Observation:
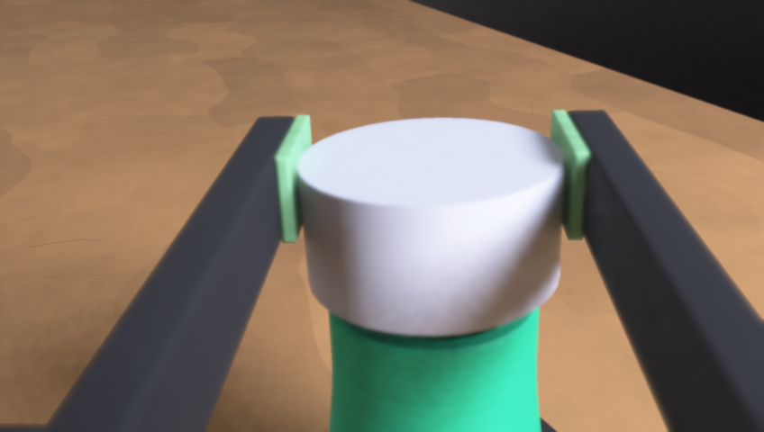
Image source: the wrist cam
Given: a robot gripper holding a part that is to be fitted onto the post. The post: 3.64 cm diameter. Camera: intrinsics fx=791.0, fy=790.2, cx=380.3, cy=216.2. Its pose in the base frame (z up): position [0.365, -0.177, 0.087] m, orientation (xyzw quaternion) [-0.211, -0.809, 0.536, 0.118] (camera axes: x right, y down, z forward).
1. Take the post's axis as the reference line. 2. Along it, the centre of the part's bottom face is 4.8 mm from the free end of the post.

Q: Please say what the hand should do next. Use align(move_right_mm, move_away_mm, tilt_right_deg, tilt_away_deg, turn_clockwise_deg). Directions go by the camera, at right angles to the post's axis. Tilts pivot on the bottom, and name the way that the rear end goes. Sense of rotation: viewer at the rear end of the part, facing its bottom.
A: align(0.0, 0.3, 1, 0, 0)
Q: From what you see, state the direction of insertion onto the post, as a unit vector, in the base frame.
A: [0.00, 0.00, -1.00]
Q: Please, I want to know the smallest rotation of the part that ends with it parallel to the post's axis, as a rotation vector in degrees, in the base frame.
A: [-1, -1, 0]
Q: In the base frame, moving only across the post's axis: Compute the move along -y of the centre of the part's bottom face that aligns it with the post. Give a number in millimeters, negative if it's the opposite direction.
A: 0
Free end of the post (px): [432, 294]
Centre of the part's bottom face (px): [432, 270]
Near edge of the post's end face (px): [433, 350]
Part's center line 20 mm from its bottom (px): [429, 159]
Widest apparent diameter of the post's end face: 203 px
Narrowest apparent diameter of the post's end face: 99 px
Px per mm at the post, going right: 5.8
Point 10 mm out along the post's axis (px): [432, 242]
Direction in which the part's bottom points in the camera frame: [0.05, 0.92, 0.39]
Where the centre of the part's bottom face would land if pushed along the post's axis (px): [432, 295]
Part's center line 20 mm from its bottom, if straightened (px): [431, 159]
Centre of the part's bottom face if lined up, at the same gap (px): [432, 269]
